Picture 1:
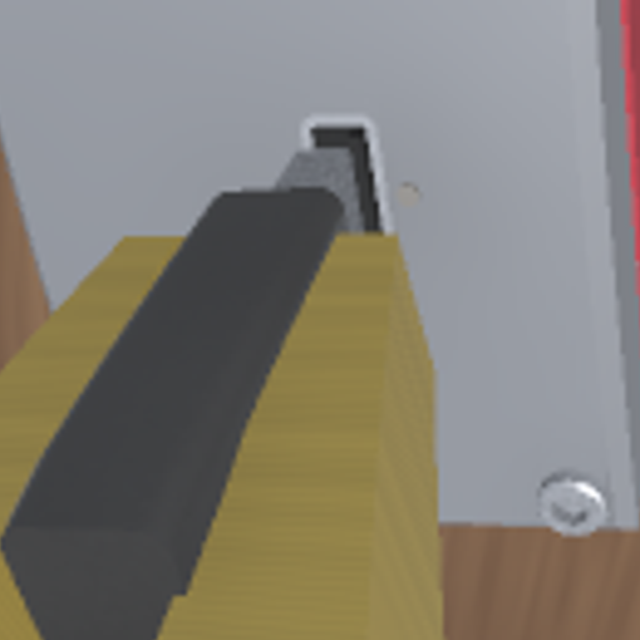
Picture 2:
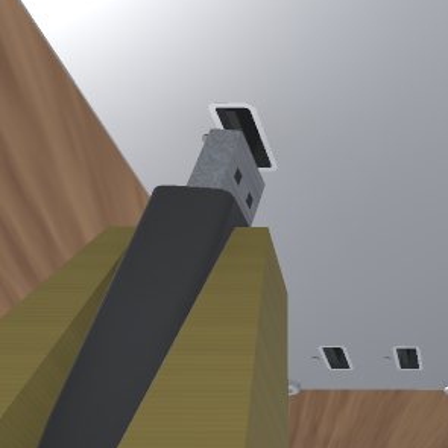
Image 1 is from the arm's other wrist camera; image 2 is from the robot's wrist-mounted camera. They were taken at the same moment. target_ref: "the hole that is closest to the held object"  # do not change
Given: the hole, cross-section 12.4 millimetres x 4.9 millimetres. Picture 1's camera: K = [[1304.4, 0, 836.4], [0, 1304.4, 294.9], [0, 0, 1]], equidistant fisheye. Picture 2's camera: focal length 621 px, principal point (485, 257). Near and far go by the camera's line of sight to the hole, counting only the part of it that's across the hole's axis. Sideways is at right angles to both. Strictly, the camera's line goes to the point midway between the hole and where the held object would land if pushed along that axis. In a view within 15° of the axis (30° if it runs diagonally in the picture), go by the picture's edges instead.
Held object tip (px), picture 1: (335, 215)
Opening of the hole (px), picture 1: (349, 194)
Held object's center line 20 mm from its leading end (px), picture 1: (264, 350)
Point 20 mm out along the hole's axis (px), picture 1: (265, 326)
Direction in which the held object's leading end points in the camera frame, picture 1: [-0.08, -0.51, 0.86]
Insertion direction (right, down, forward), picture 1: [-0.01, -0.52, 0.85]
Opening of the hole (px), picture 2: (245, 139)
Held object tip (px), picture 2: (239, 157)
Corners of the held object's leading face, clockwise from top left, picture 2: (210, 127), (242, 129), (266, 185), (237, 183)
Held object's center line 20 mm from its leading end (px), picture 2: (195, 273)
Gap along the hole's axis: 3.7 mm
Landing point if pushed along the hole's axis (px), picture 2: (245, 139)
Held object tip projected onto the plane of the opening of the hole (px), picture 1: (349, 193)

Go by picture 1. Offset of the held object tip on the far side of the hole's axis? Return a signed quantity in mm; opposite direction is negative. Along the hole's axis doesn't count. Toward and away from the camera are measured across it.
0.0

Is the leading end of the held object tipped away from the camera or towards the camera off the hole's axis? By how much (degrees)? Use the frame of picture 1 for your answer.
3 deg away

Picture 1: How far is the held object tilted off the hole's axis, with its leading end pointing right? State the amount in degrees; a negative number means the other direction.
-2

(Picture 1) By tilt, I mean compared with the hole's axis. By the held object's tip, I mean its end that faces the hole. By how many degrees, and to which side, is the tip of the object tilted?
2° to the left

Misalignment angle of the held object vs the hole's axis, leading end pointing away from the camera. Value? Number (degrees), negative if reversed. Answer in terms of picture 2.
-3
